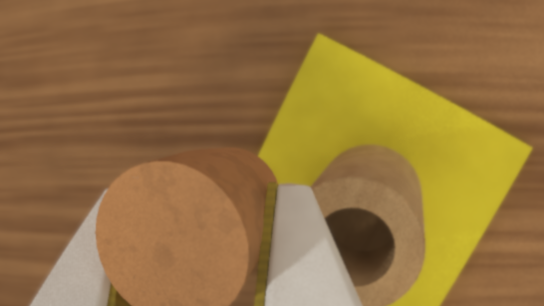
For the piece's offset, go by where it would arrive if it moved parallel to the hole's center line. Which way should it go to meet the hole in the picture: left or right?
Right
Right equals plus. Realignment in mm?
14.9 mm
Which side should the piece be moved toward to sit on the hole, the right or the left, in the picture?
right
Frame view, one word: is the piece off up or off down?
up
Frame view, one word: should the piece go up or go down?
down
